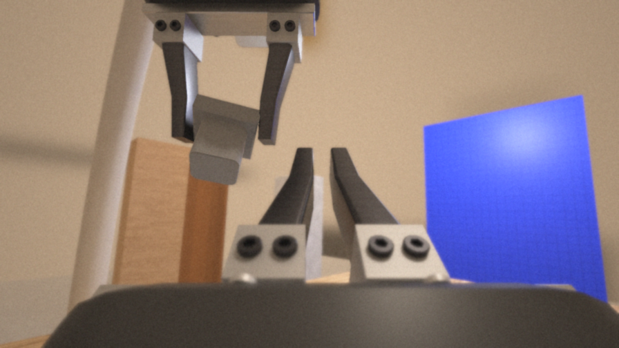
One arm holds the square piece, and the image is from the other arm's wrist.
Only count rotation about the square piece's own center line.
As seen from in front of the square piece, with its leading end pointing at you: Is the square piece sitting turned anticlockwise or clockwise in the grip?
clockwise
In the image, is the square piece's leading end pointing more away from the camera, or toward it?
toward
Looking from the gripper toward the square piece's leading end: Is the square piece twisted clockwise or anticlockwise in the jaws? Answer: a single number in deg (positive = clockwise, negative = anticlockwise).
-19
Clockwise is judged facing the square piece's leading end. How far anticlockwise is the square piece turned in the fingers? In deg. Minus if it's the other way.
-19
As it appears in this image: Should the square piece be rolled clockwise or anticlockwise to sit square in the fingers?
anticlockwise
